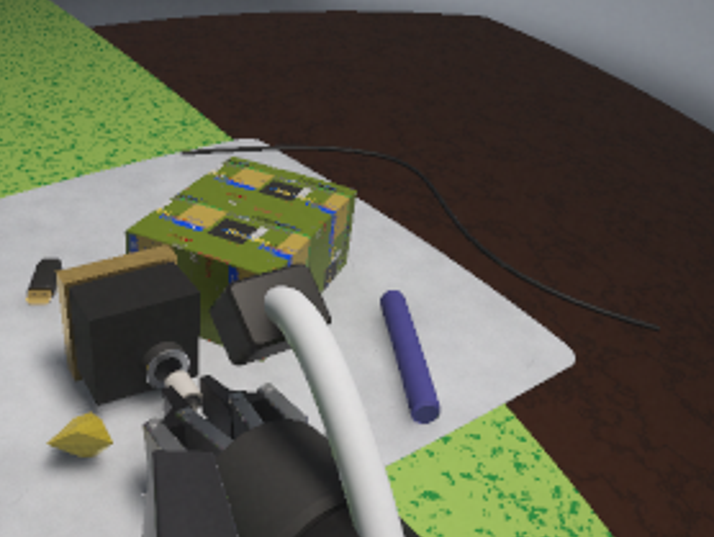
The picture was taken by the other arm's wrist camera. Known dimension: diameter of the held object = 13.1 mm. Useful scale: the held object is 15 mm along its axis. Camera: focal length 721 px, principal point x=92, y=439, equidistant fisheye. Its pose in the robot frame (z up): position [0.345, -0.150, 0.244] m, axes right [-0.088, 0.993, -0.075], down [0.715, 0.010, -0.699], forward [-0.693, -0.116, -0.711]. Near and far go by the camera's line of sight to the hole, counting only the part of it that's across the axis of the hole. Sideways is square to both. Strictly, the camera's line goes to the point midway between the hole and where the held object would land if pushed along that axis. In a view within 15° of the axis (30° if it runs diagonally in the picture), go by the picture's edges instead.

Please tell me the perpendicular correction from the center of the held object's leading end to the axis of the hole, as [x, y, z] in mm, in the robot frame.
[0.0, 0.0, 0.1]
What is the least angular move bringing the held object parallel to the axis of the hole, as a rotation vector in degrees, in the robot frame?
[0, 0, 1]
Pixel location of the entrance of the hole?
x=168, y=369
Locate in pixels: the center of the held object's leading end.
x=176, y=382
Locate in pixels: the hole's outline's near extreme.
x=162, y=360
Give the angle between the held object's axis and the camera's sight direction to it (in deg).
46°
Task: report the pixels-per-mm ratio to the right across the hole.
2.1
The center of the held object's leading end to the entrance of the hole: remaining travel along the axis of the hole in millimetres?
9.9 mm
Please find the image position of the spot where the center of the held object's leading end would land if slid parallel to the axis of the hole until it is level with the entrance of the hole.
x=168, y=369
